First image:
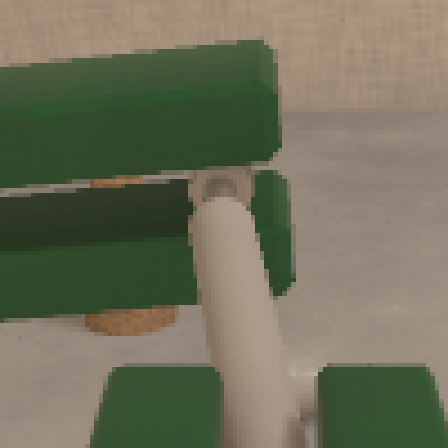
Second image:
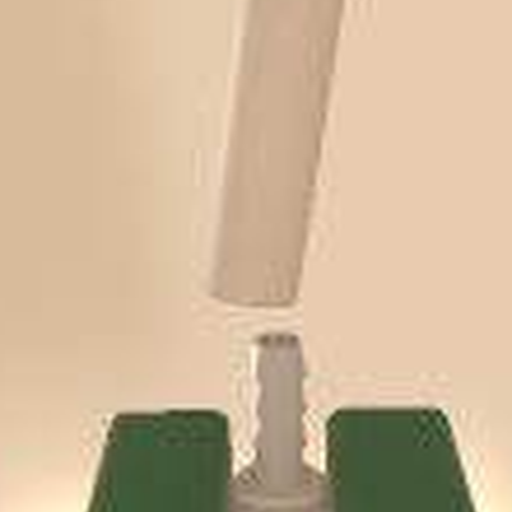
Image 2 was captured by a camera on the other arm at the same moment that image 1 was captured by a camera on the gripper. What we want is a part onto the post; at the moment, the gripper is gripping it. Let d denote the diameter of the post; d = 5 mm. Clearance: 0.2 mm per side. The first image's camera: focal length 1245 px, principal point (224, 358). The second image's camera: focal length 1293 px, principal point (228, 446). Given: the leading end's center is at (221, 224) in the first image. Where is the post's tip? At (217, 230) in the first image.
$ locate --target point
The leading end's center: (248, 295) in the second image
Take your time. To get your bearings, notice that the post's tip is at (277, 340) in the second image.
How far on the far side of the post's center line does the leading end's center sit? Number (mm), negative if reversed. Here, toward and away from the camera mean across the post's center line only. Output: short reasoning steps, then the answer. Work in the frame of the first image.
The first image: leading end at (221, 224), post at (217, 230)
The second image: leading end at (248, 295), post at (277, 340)
Let g be the gap along the axis, d the offset away from the first image's camera, and s the offset to the right in the first image
s ≈ 0.4 mm
In the first image it looks -0.8 mm out along the axis: 0.4 g + 0.92 d = -0.8
In the second image it looks 3.8 mm out along the axis: 0.93 g - 0.07 d + 0.35 s = 3.8
Solving: g = 3.7 mm, d = -2.5 mm
Answer: -2.5
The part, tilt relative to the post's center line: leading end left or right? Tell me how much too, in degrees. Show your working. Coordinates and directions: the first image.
Leading end at (221, 224)
30 mm back along its center line: (250, 371)
If it were straight, that would be at (212, 338)
The difference has a component of 40.5 px right
At about 9.36 px/mm, that's 40.5 / 9.36 = 4.3 mm
Its tail end leans asin(4.3 / 30) = 8° that way, so its leading end points left
Answer: 8 deg left
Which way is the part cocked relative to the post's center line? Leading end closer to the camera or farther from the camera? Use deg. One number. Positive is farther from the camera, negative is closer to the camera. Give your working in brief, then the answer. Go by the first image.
If it were straight, the part would be seen about 23° from end-on
It's seen about 32° from end-on
Its tail end leans 32 - 23 = 9° farther from the camera, so its leading end points closer to the camera
Answer: -9
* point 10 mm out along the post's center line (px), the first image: (214, 263)
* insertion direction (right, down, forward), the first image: [0.03, -0.49, 0.87]
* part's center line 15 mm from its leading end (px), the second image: (274, 114)
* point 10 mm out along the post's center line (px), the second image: (275, 225)
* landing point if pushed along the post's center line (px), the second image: (249, 337)
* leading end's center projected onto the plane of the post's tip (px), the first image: (221, 213)
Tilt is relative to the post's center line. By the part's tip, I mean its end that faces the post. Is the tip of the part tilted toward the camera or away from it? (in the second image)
toward
